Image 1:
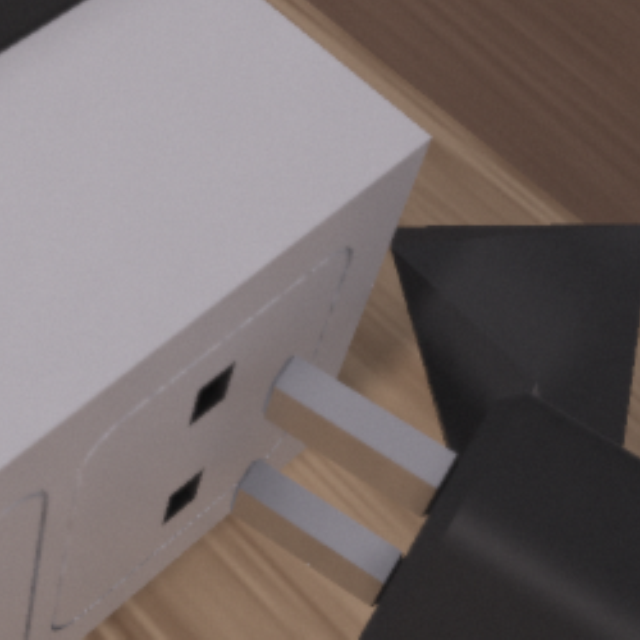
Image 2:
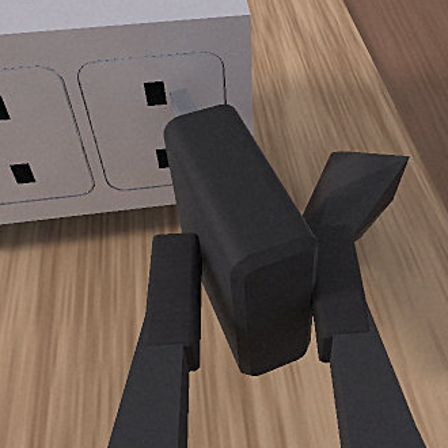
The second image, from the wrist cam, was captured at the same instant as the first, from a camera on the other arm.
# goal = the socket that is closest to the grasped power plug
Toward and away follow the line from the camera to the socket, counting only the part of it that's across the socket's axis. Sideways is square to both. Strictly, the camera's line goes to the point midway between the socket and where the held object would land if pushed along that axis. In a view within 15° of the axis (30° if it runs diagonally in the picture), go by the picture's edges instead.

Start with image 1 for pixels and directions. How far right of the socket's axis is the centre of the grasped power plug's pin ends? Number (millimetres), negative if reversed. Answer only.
+5.1

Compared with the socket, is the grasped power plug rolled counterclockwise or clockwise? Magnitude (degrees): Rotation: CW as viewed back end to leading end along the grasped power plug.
counterclockwise, 1°

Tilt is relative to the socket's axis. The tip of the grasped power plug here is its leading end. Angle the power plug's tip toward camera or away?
away

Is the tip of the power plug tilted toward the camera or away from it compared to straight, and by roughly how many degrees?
Toward the camera, 6°

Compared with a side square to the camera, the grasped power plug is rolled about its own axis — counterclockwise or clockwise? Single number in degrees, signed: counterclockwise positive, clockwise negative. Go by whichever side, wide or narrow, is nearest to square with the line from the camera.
-27

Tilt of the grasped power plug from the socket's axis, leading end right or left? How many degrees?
left, 13°

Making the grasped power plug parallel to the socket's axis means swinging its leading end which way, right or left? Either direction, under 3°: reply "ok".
right

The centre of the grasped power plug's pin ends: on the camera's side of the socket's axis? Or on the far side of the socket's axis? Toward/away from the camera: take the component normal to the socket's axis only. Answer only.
far side

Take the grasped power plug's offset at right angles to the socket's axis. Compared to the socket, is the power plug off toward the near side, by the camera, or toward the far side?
Toward the far side, 2.6 mm.
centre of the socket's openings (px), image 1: (196, 448)
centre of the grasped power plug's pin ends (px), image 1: (257, 436)
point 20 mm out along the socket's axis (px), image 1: (349, 605)
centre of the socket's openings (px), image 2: (161, 127)
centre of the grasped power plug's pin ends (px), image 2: (183, 132)
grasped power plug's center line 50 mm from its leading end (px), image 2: (257, 277)
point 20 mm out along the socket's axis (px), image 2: (164, 181)
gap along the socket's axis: 2.8 mm
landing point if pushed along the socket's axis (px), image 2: (182, 126)
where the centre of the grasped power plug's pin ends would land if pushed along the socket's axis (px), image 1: (236, 416)

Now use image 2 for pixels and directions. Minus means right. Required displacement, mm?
5.7 mm
